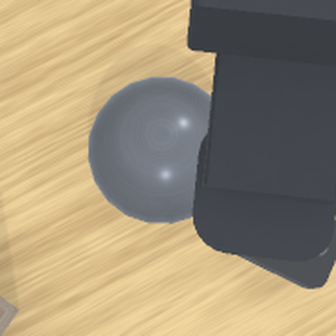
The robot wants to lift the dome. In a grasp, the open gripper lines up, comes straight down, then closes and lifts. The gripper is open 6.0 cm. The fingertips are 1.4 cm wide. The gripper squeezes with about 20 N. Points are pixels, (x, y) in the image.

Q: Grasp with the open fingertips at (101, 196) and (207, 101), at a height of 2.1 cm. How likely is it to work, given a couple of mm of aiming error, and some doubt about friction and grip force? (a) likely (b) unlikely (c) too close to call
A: b
